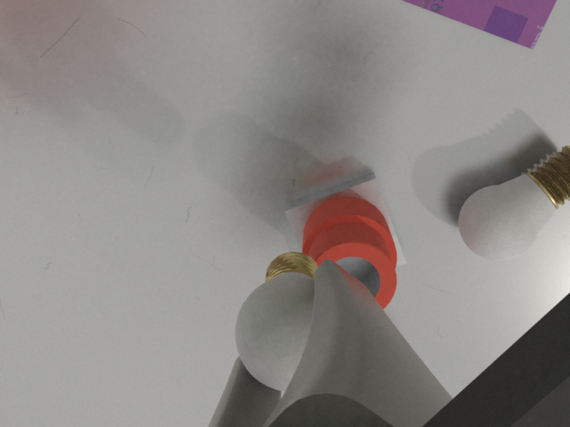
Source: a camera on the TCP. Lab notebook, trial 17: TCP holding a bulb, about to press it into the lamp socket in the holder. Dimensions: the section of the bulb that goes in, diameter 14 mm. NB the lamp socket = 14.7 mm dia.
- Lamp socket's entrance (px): (352, 282)
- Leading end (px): (293, 276)
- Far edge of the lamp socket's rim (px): (352, 307)
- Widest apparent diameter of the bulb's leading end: 53 px
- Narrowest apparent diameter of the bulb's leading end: 49 px
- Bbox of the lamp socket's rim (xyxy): [323, 256, 380, 307]
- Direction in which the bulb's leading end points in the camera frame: [0.02, -0.28, 0.96]
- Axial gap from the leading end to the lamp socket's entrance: 4.9 mm
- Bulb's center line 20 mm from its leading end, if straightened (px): (289, 315)
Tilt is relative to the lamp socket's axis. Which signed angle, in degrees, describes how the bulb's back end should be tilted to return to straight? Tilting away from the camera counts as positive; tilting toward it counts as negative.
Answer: +2°
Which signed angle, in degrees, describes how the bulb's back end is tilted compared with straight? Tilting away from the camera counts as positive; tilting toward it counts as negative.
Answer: -2°
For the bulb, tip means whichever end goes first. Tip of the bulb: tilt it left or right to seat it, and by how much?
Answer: Right by 2°
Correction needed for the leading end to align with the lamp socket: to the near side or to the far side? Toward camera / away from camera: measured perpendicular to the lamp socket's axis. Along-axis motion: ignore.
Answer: Far side
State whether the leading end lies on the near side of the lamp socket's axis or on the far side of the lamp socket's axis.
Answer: Near side
